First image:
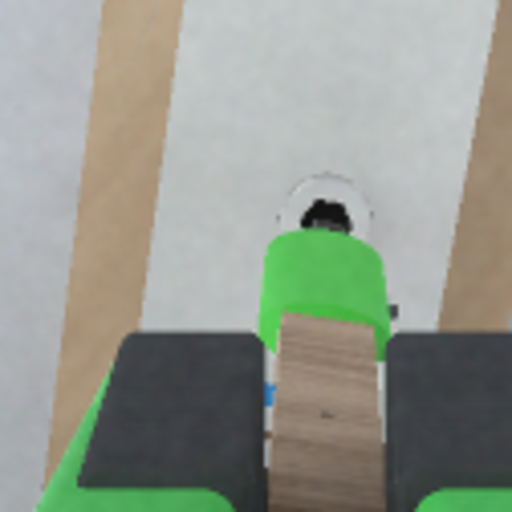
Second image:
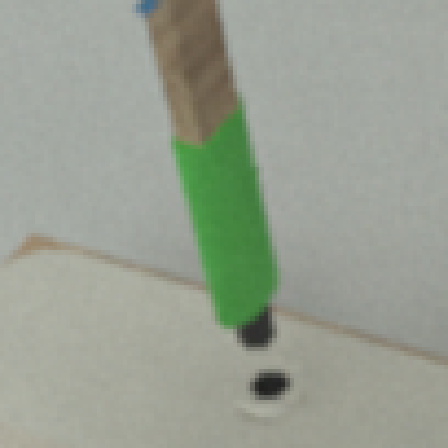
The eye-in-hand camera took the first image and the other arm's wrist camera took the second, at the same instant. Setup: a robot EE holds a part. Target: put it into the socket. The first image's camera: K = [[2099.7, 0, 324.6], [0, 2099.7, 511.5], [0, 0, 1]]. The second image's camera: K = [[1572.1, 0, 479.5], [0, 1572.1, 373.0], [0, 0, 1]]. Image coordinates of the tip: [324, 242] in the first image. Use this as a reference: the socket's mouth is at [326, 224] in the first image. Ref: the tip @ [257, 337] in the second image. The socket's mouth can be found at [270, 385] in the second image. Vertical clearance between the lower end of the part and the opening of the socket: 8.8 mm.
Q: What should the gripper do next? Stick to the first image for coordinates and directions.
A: It's lined up and straight, so slide it straight in.
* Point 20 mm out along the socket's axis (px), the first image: [327, 273]
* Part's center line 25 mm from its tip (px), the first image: [324, 309]
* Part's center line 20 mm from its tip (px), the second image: [229, 217]
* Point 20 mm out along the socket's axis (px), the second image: [245, 271]
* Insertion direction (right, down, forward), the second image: [0.05, 0.69, 0.72]
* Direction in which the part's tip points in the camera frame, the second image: [0.06, 0.69, 0.72]
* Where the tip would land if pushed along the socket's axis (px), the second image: [267, 385]
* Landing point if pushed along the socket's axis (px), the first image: [324, 221]
